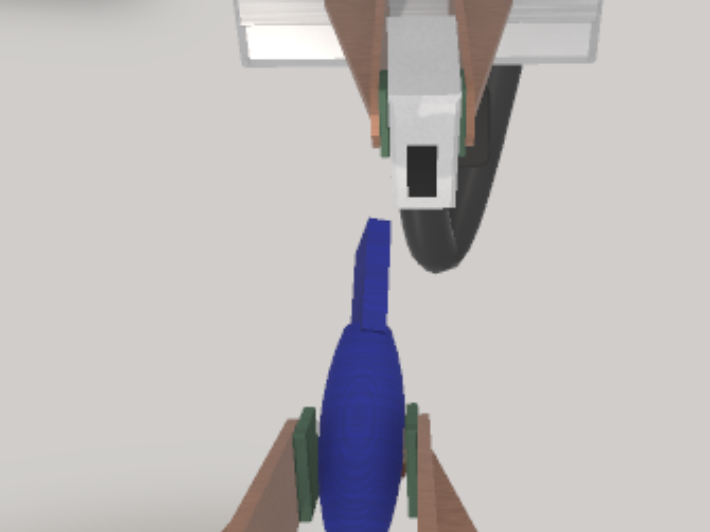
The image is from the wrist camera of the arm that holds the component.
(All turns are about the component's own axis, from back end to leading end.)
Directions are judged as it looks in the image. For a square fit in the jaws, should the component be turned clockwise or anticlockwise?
anticlockwise
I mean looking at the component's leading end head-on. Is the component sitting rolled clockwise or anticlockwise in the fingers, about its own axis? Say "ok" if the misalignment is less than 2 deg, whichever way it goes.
anticlockwise
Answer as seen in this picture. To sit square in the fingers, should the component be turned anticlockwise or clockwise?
anticlockwise
